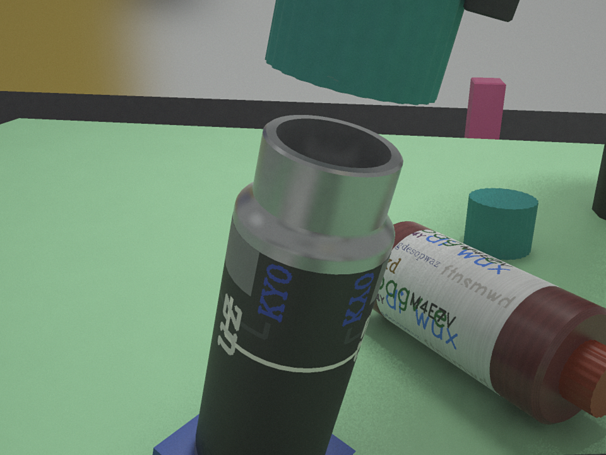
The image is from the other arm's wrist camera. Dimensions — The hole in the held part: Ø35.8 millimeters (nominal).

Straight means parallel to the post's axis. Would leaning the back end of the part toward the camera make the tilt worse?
No
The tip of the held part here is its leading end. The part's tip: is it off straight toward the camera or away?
Toward, by 5°.
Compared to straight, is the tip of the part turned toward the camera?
Yes
